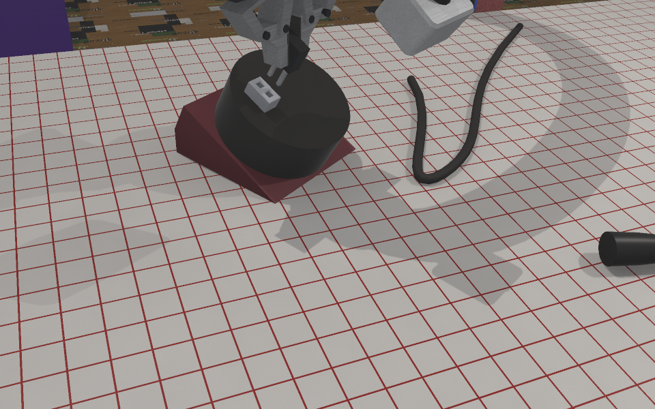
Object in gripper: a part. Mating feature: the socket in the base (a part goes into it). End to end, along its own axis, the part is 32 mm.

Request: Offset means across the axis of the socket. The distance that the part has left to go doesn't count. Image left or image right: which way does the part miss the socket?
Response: Image right
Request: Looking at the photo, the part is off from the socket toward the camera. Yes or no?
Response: No
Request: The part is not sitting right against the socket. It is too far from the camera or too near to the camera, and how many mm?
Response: Too far from the camera, by 5.2 mm.
